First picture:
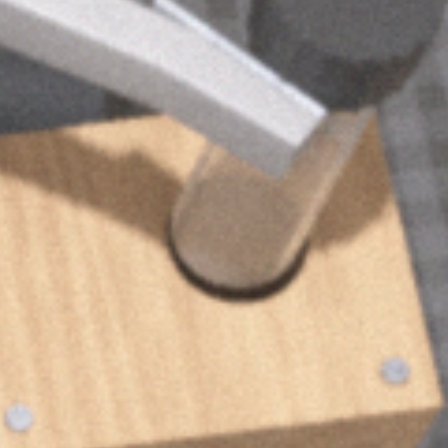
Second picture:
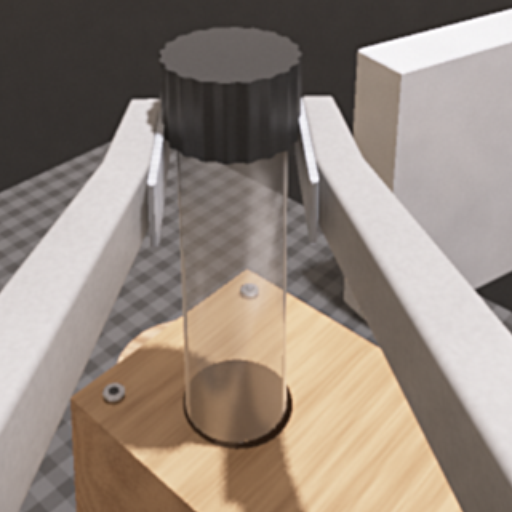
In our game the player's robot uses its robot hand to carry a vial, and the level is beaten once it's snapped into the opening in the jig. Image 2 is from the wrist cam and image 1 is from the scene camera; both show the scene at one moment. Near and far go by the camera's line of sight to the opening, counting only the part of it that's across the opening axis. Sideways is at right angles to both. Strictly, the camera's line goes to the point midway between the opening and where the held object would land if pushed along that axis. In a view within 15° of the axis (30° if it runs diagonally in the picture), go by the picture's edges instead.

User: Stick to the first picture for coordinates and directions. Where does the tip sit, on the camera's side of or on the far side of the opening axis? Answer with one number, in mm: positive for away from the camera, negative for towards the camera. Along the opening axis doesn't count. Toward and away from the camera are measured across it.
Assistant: 0.6

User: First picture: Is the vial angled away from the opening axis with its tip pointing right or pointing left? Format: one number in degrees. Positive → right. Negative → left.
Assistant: -1

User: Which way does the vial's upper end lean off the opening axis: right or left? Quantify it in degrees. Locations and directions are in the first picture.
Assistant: right, 1°

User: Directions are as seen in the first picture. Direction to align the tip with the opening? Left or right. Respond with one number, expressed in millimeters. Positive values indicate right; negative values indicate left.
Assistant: 0.8

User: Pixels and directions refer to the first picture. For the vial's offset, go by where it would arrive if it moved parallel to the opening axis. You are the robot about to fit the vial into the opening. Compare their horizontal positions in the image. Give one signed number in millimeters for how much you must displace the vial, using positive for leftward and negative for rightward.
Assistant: -0.8 mm

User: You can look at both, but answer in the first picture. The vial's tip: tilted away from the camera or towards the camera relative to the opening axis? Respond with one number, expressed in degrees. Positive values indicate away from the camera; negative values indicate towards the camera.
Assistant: -1

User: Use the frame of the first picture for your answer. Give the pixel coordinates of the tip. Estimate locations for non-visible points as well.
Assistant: (233, 232)

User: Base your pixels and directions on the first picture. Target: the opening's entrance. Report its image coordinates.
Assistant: (237, 239)

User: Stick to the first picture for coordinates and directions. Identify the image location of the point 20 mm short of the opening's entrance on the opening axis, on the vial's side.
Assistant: (269, 172)

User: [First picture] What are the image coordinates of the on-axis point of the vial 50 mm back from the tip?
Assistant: (325, 50)

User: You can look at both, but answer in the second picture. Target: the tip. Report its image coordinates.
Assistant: (236, 404)

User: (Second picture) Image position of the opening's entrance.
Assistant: (237, 401)

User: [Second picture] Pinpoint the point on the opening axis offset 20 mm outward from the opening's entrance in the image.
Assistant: (239, 306)

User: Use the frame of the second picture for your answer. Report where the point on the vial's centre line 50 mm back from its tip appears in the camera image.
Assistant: (231, 149)

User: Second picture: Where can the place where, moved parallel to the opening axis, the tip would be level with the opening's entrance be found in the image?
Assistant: (235, 405)

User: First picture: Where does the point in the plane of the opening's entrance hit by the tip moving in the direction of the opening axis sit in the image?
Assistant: (233, 233)

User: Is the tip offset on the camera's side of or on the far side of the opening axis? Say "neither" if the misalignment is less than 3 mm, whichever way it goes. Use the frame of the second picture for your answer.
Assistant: neither

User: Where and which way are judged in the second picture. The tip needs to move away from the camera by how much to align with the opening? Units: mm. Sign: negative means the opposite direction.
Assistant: 1.0
